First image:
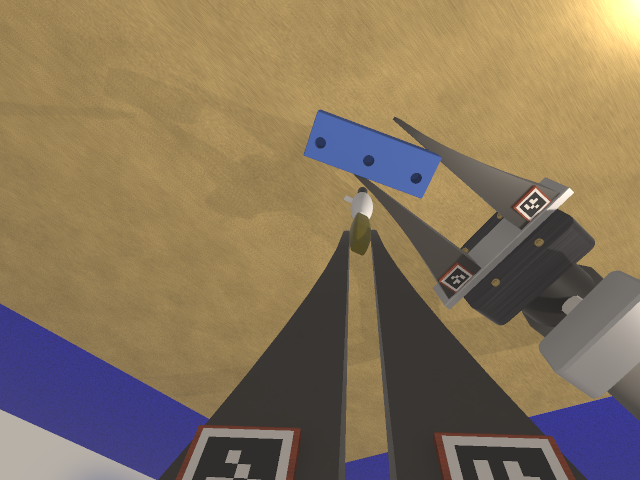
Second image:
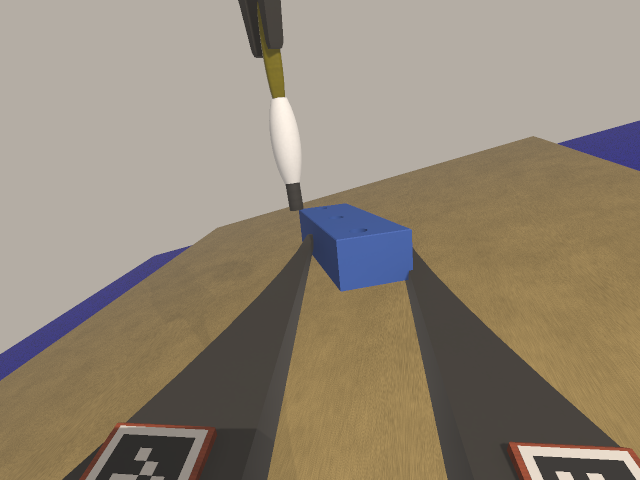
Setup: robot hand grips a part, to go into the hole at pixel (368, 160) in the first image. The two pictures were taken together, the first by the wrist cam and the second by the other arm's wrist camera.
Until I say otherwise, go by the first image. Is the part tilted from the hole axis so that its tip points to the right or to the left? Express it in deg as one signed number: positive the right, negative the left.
2

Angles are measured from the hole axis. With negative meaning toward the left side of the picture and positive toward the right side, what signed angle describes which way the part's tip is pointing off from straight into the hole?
+2°

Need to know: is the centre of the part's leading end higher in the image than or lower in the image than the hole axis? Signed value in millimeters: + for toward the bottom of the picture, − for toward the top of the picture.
15

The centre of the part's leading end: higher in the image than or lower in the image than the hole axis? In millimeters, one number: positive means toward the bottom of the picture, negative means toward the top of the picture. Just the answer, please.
15

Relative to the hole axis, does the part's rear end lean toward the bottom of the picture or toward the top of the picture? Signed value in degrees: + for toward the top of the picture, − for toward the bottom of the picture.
-2

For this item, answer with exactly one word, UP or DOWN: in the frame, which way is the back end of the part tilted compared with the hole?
DOWN

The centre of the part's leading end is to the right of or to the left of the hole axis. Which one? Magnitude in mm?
3 mm left

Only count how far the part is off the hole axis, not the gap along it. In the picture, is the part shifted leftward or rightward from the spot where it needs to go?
It's shifted leftward.
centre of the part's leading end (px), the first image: [362, 191]
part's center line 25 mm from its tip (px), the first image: [361, 207]
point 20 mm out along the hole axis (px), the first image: [370, 168]
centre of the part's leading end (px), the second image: [296, 209]
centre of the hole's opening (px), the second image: [335, 217]
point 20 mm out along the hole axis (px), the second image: [331, 165]
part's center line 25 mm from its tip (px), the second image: [285, 140]
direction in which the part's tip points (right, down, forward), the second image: [0.15, 0.96, 0.22]
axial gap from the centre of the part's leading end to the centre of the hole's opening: 5 mm
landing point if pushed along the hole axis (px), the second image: [298, 223]
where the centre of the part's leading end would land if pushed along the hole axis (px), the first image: [362, 188]
